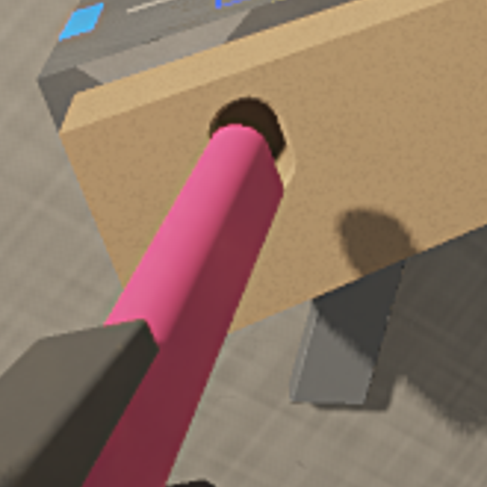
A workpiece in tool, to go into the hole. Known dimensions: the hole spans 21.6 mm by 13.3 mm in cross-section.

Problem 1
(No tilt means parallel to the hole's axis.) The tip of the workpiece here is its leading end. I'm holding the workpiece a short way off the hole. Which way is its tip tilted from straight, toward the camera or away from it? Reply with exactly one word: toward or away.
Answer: toward
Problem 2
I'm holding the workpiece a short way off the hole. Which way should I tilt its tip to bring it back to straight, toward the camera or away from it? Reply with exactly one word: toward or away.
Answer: away
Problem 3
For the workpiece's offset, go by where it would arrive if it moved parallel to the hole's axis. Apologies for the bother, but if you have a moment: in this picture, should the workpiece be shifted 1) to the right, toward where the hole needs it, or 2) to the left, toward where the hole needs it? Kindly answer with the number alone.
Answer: 1
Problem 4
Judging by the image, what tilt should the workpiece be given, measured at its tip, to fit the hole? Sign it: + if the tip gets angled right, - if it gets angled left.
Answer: -21°
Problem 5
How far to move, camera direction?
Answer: 6.0 mm away from the camera.
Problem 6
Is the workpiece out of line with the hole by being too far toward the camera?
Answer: Yes
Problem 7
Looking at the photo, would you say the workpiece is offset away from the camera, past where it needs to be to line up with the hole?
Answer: No
